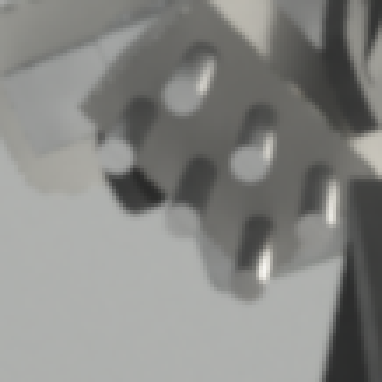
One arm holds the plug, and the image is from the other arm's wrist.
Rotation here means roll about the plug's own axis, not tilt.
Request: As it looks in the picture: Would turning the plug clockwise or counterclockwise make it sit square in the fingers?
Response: Clockwise

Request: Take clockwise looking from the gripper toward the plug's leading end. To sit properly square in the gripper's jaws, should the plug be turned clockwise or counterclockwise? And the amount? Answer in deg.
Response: Counterclockwise, 20.9 deg

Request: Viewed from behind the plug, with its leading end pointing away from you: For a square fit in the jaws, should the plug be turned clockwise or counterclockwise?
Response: Counterclockwise
